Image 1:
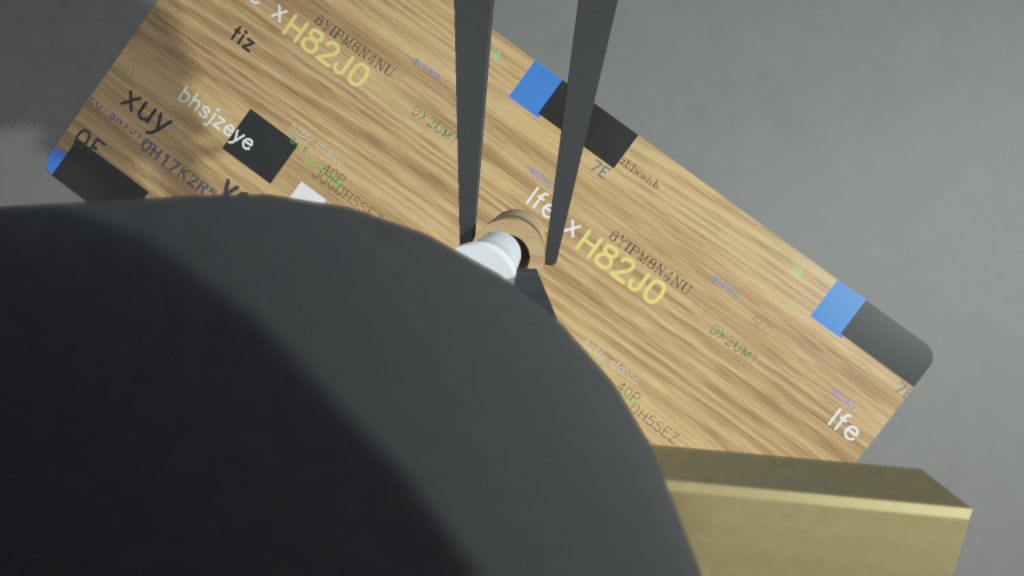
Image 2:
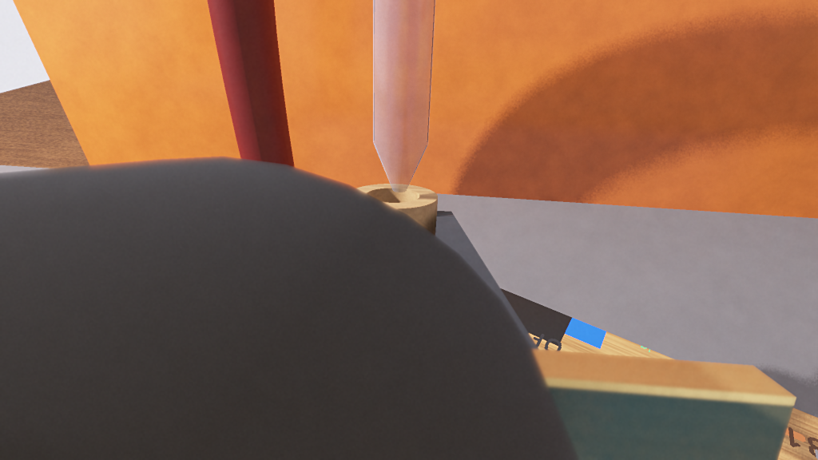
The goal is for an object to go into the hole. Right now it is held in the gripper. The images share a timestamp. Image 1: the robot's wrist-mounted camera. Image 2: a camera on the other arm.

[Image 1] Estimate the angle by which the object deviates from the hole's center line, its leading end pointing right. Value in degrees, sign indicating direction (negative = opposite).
0.4

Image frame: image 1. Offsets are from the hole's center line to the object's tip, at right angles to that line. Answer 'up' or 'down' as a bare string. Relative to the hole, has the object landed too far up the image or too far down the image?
up

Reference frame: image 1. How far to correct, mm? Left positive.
-2 mm

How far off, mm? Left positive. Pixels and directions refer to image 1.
2 mm

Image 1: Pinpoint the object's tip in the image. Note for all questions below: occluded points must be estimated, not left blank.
(501, 249)

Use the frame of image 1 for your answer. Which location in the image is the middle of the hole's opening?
(507, 257)

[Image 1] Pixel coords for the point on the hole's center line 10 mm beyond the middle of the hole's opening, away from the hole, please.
(505, 260)

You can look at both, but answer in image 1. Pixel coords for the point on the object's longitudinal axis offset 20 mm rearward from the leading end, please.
(496, 255)

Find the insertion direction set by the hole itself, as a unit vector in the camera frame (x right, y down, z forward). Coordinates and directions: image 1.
[0.06, -0.22, 0.97]

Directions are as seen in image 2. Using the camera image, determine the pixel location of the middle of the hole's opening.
(392, 194)

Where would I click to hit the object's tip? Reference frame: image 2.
(399, 190)

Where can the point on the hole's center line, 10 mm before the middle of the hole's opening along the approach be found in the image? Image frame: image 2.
(393, 169)

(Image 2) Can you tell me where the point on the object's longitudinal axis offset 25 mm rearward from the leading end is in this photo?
(401, 121)

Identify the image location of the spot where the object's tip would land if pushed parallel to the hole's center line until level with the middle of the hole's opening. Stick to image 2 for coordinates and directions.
(399, 197)

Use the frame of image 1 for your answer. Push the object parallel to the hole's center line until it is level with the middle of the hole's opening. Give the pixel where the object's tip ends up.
(501, 248)
